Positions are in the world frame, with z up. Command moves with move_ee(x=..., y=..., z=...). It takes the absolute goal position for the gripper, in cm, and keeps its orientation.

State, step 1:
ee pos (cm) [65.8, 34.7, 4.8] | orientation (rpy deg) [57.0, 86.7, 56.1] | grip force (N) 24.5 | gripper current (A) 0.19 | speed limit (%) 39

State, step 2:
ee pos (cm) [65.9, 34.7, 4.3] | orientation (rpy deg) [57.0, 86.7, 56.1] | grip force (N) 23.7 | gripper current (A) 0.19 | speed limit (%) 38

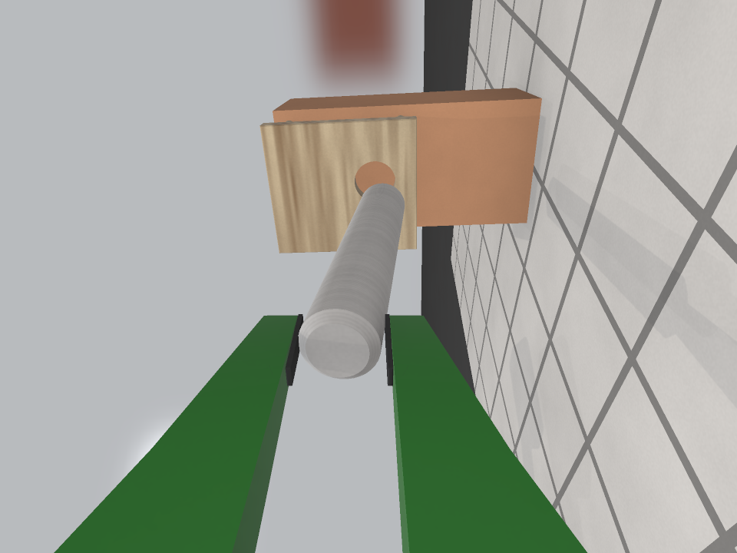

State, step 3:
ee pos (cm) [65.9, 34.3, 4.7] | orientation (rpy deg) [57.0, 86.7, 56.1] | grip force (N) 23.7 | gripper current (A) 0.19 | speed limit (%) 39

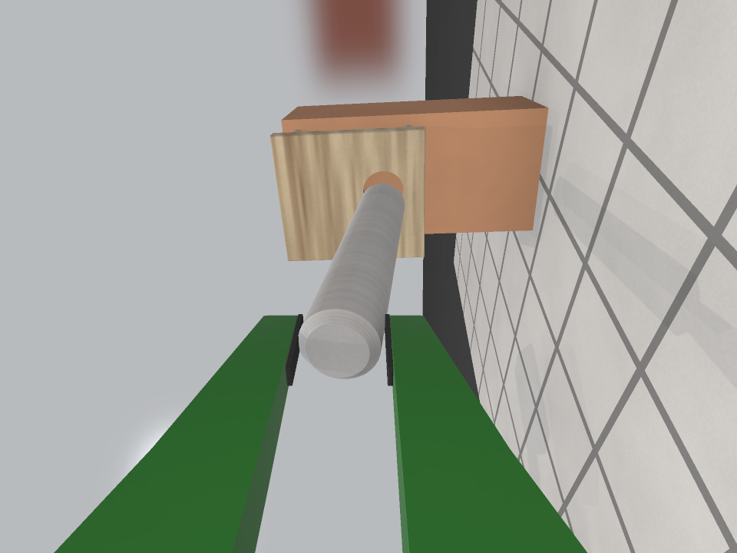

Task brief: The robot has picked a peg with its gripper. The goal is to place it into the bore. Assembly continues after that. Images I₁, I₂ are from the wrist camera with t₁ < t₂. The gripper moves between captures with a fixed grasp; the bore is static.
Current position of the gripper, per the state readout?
[65.9, 34.3, 4.7]

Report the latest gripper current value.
0.19 A

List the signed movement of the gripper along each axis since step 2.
[0.0, -0.4, 0.4]
